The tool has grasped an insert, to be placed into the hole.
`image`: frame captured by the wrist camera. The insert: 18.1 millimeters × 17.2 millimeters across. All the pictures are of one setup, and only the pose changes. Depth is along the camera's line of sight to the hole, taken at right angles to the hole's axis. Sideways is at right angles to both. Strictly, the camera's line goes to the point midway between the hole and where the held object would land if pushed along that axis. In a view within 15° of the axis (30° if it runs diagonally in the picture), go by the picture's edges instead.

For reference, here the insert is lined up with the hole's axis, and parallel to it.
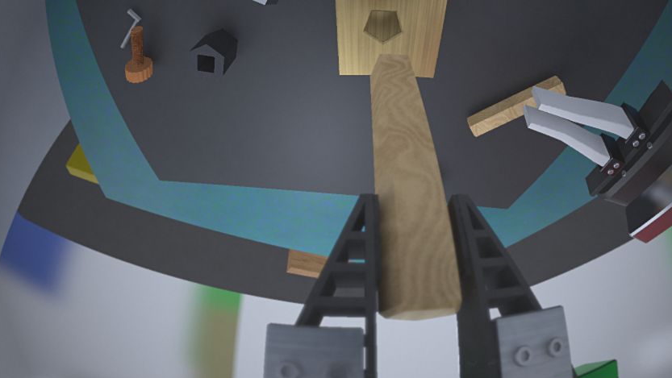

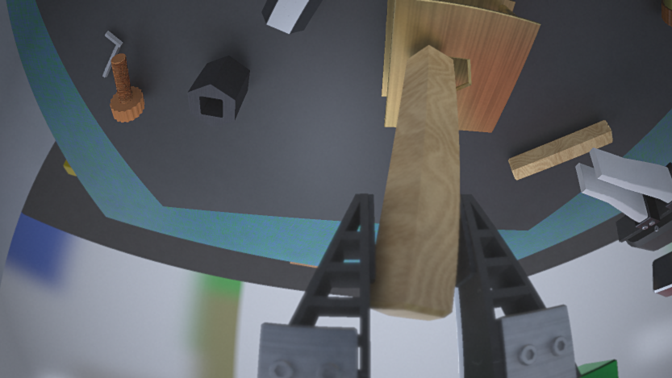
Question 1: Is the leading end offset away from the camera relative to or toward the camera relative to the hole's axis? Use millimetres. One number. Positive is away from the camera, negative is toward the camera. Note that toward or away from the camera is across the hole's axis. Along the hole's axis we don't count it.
-11.8

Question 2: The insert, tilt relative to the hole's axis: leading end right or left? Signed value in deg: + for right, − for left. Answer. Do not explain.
10

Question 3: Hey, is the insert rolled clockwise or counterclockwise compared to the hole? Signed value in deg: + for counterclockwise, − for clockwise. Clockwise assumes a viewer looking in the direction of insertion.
-23

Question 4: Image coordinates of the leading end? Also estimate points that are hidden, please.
(430, 64)

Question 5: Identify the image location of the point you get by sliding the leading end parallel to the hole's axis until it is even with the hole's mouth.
(428, 59)
